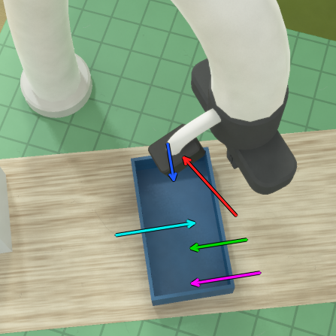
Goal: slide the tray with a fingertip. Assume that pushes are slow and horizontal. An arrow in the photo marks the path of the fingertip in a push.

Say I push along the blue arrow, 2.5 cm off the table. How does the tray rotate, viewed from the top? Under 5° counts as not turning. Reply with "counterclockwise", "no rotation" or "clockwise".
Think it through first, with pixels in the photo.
The push goes from (167, 143) to (173, 179).
In the photo, it goes mostly down.
The center of mass is at (181, 226).
The push's line passes through the center of mass.
Pushing down, through the center of mass, slides it with almost no turn.
Answer: no rotation
